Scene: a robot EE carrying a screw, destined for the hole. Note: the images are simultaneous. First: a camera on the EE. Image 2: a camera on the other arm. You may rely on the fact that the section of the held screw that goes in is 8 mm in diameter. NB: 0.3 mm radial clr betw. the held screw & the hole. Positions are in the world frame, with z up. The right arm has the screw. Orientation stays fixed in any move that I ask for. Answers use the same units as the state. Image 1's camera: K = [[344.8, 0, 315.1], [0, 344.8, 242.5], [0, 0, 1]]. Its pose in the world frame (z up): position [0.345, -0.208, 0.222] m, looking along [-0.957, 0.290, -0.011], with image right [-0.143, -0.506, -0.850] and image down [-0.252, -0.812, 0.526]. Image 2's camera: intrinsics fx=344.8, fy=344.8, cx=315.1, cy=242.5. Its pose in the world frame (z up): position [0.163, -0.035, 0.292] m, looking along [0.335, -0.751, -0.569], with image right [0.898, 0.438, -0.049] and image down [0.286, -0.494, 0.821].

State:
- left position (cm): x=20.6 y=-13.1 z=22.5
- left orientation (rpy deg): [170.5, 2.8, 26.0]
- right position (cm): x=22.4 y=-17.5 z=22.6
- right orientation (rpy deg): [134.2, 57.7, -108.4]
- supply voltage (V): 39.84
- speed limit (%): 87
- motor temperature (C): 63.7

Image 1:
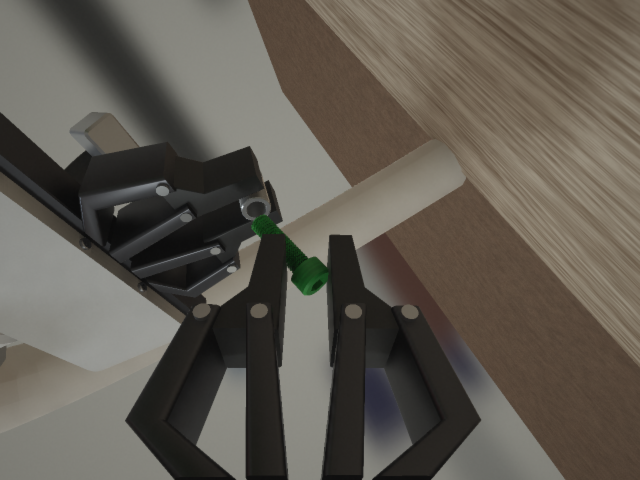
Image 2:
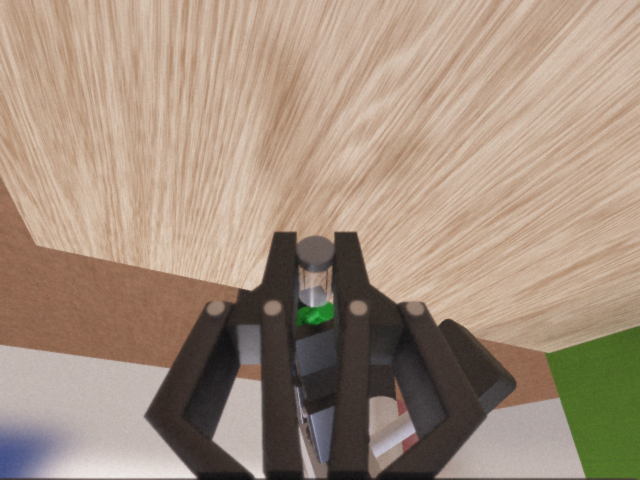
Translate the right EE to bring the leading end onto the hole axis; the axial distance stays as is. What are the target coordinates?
x=22.0 y=-17.7 z=22.7

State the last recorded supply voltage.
39.84 V
